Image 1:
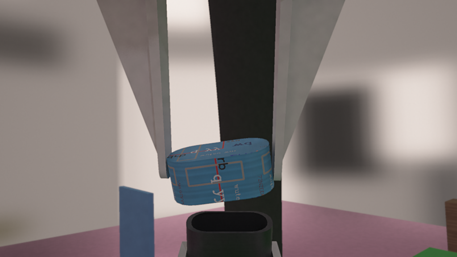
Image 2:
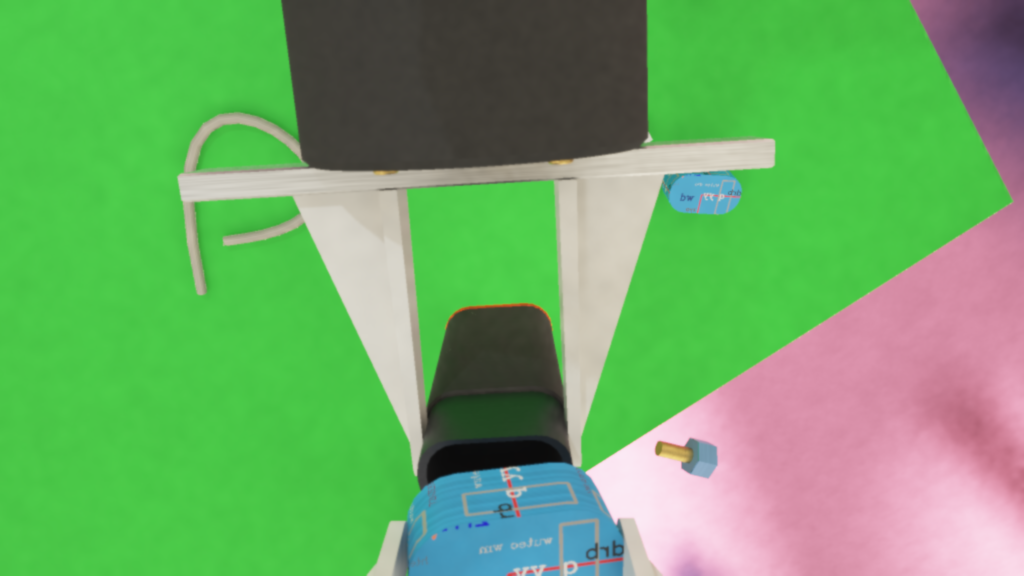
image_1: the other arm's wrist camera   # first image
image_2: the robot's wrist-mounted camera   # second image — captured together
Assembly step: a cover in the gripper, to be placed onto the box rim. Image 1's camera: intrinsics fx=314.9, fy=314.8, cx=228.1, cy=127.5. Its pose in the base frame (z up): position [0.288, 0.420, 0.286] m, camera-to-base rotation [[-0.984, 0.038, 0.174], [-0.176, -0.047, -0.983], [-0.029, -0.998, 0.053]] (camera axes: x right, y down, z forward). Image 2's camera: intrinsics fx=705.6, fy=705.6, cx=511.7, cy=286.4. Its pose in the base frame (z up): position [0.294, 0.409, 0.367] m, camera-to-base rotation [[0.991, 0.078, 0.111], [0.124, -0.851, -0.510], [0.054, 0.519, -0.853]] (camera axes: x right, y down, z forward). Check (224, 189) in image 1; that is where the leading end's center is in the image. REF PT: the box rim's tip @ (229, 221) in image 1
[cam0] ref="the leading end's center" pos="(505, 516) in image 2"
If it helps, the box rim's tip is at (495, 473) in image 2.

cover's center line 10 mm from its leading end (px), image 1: (220, 166)

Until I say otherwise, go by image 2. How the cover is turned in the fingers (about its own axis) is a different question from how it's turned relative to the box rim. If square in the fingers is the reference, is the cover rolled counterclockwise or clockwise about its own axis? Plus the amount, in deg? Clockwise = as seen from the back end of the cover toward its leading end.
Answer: counterclockwise, 1 degree
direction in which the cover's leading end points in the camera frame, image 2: [-0.16, -0.27, 0.95]
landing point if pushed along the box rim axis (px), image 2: (505, 485)
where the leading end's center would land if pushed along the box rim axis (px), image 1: (224, 217)

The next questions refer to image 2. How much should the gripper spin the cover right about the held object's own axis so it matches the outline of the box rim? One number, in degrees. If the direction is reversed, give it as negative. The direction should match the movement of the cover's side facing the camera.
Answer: -1

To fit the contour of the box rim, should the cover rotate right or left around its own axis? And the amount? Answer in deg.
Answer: left, 1 degree

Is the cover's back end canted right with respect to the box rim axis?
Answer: yes
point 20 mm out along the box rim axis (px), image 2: (493, 527)

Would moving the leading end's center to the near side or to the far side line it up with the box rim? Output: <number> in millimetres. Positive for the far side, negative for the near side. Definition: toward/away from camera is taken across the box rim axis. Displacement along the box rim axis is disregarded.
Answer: -3

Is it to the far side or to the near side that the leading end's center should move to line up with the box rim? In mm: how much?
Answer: near side, 3 mm
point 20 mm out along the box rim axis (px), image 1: (229, 174)
